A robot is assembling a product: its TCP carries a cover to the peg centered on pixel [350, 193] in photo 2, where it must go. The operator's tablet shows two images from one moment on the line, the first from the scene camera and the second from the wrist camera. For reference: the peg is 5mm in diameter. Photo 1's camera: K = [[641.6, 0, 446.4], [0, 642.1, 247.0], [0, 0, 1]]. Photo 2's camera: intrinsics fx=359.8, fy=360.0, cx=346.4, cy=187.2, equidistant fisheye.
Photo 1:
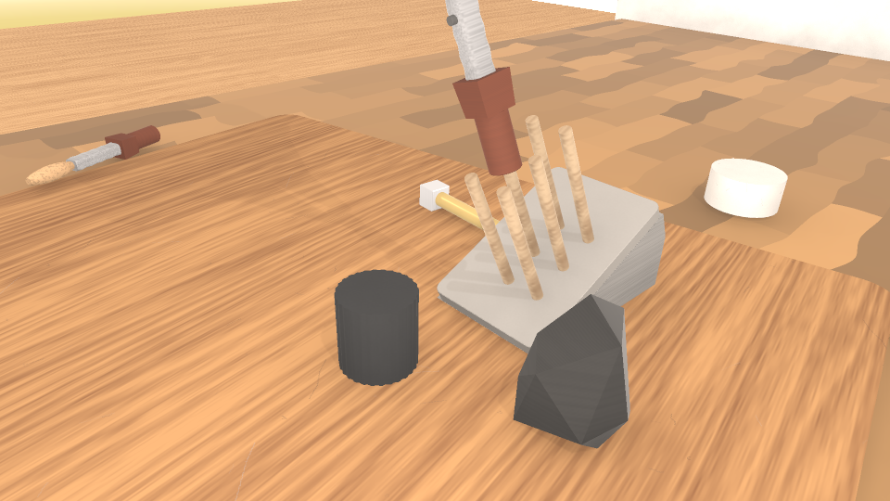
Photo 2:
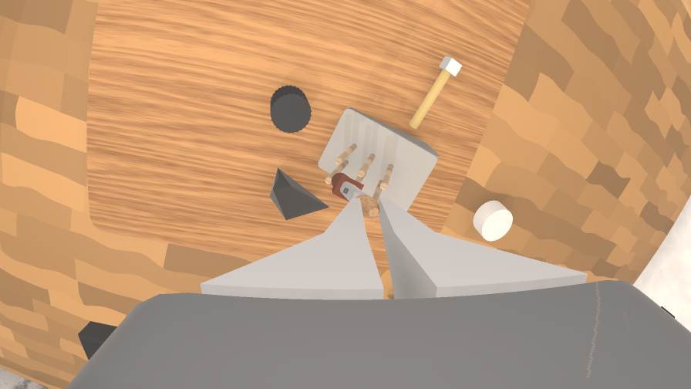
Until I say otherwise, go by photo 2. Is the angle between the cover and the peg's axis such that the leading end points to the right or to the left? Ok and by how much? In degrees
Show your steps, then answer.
Leading end at (339, 181)
50 mm back along its center line: (353, 194)
If it were straight, that would be at (320, 204)
The difference has a component of 31.5 px to the right
At about 1.75 px/mm, that's 31.5 / 1.75 = 18.0 mm
Its tail end leans asin(18.0 / 50) = 21° that way, so its leading end points to the left
So: 21° left

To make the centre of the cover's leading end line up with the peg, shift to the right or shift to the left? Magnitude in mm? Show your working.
Leading end at (339, 181), peg at (350, 193)
Gap along the axis ≈ 2.3 mm
Pushed straight on, it lands at (340, 180)
Its miss has a component of 10.0 px to the left
Scale that way ≈ 1.41 px/mm
Offset = 10.0 / 1.41 = 7.1 mm
So: 7.1 mm right

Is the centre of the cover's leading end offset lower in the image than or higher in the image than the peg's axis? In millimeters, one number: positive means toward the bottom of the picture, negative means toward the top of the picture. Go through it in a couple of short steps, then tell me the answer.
Leading end at (339, 181), peg at (350, 193)
Gap along the axis ≈ 2.3 mm
Pushed straight on, it lands at (340, 180)
Its miss has a component of 12.1 px toward the top of the picture
Scale that way ≈ 1.38 px/mm
Offset = 12.1 / 1.38 = 8.8 mm
So: -8.8

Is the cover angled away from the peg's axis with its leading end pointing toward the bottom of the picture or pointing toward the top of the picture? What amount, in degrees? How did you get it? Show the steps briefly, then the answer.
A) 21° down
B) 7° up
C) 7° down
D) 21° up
Leading end at (339, 181)
50 mm back along its center line: (353, 194)
If it were straight, that would be at (320, 204)
The difference has a component of 10.2 px toward the top of the picture
At about 1.7 px/mm, that's 10.2 / 1.7 = 6.0 mm
Its tail end leans asin(6.0 / 50) = 7° that way, so its leading end points toward the bottom of the picture
So: C
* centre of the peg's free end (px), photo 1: (535, 159)
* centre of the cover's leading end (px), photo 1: (505, 169)
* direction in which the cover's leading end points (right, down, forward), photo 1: [0.28, 0.88, 0.39]
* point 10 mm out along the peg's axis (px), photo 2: (347, 197)
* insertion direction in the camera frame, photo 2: [0.19, -0.28, 0.94]
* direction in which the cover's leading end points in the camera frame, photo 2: [-0.17, -0.16, 0.97]
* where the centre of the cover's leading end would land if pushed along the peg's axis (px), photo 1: (507, 174)

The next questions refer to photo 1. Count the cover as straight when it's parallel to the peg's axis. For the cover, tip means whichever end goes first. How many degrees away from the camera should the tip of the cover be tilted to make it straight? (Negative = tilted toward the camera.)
22°
